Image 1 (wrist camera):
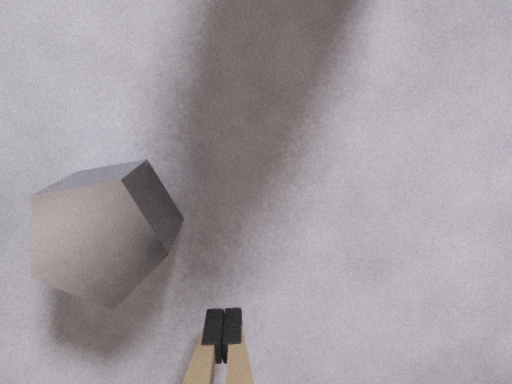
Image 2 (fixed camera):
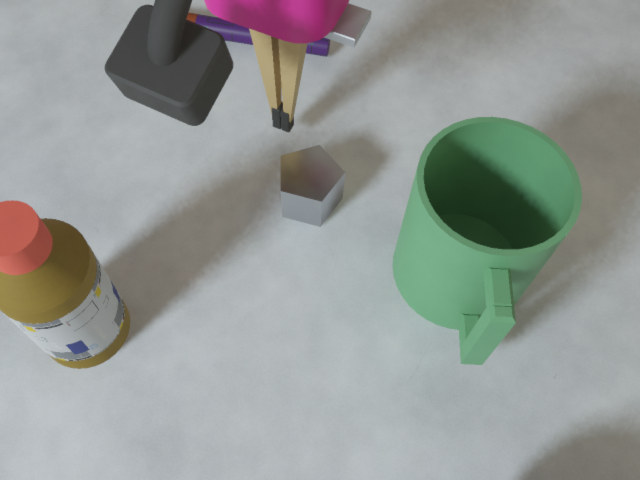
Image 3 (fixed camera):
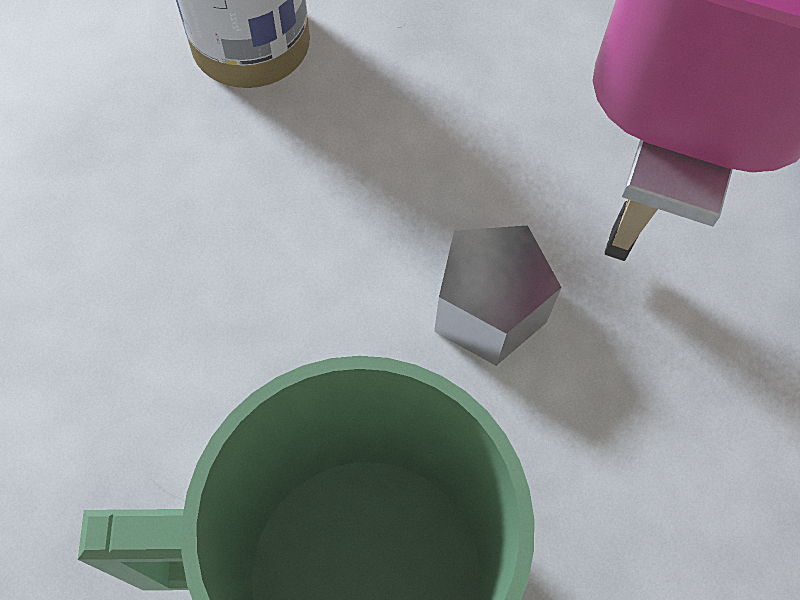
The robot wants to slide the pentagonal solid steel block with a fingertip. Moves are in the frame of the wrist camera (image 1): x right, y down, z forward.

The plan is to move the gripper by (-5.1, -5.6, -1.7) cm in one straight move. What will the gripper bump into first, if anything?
The pentagonal solid steel block
